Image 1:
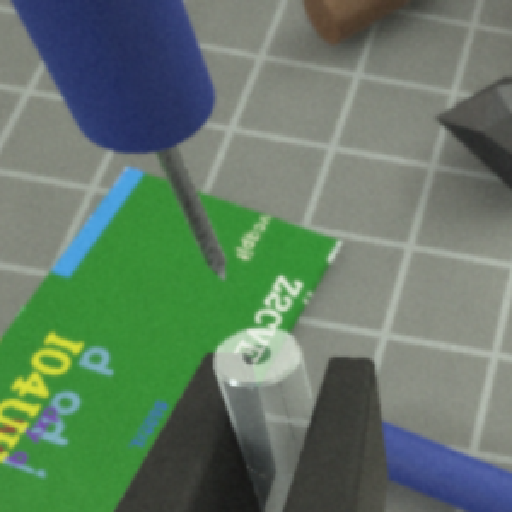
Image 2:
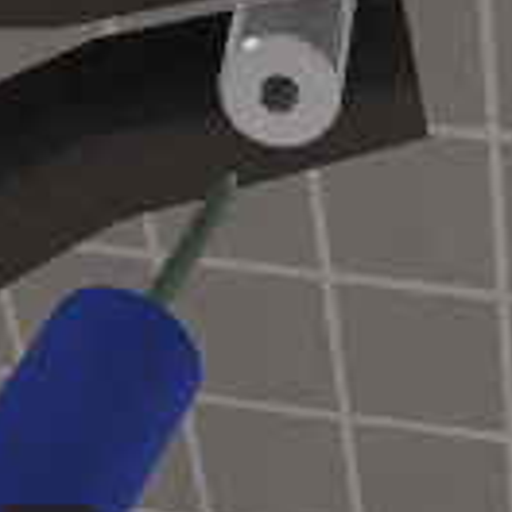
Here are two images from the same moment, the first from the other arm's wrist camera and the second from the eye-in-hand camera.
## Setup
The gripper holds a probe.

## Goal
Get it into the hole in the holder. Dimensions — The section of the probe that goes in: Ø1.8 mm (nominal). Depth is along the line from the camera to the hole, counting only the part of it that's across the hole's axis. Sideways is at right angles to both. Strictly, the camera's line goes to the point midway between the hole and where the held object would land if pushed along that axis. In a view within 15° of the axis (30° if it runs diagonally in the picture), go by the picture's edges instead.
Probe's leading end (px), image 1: [223, 279]
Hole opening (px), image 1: [256, 354]
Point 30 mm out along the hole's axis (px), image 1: [181, 90]
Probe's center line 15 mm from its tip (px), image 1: [173, 166]
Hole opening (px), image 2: [279, 94]
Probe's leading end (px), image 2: [235, 175]
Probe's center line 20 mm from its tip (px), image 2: [134, 338]
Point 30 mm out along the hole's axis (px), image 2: [237, 315]
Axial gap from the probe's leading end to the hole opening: 11.8 mm
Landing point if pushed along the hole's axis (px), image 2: [251, 95]
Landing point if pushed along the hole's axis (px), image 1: [249, 368]

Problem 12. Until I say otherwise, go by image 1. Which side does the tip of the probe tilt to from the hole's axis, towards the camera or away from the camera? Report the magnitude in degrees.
Away, 12°

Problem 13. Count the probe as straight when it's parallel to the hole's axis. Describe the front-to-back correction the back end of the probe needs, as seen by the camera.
Leaning away from the camera

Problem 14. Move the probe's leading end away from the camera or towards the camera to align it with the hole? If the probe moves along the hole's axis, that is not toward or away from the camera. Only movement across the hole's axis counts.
Away

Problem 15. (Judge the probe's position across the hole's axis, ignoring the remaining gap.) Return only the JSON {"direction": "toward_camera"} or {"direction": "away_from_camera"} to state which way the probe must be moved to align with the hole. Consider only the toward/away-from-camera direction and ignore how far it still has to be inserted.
{"direction": "away_from_camera"}

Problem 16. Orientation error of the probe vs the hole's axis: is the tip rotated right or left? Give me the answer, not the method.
Right

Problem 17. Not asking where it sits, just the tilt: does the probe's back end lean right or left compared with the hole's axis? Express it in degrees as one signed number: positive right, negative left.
-5
